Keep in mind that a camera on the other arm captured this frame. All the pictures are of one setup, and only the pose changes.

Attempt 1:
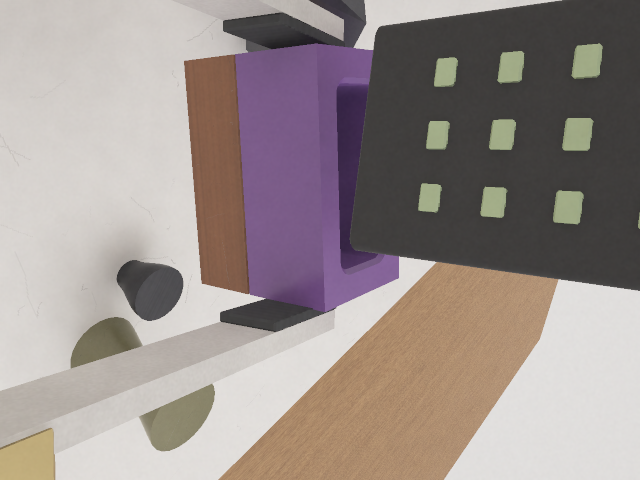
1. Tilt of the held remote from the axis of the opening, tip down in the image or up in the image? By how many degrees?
0°

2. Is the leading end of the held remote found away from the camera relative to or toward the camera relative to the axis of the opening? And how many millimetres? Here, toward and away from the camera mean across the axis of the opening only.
18 mm toward
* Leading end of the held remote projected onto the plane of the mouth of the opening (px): (321, 144)
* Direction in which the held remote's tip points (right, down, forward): [-0.78, -0.11, 0.61]

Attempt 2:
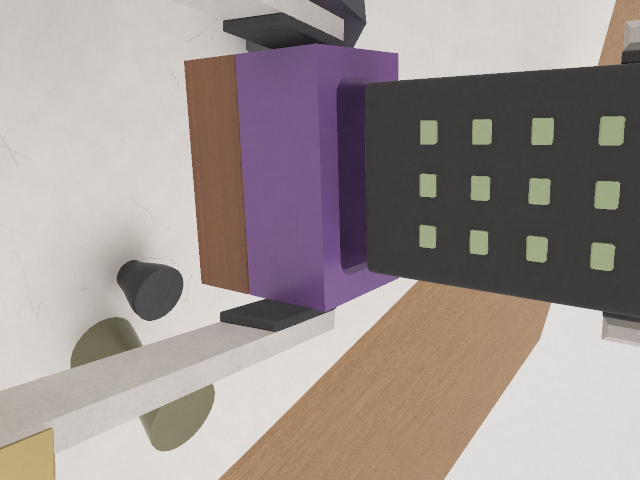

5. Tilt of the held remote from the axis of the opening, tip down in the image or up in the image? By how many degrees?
0°

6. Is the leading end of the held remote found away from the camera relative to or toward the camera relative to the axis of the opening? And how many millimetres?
0 mm
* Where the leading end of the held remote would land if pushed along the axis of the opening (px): (363, 176)
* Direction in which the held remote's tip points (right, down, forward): [-0.78, -0.11, 0.61]

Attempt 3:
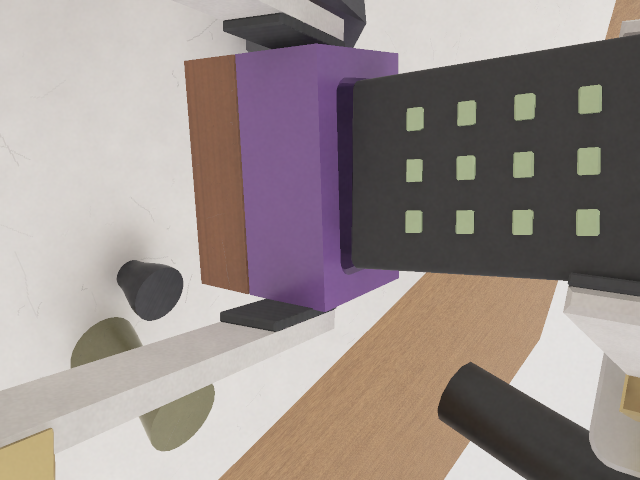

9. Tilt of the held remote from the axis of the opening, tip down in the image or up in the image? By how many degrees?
5° down

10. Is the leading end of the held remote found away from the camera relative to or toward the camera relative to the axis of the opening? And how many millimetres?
0 mm
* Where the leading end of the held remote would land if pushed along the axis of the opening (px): (363, 176)
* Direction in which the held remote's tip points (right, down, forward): [-0.81, -0.02, 0.59]

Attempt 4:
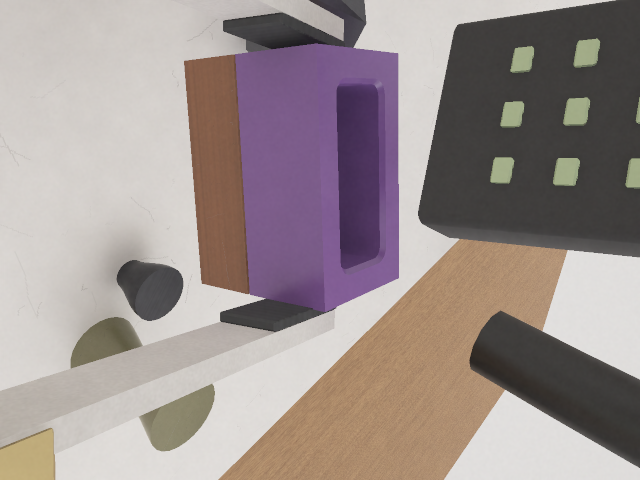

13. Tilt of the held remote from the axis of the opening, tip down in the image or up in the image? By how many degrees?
1° down

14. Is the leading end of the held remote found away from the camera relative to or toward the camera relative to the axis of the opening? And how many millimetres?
0 mm
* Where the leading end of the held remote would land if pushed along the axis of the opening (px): (363, 134)
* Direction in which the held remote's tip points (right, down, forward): [-0.77, -0.10, 0.63]
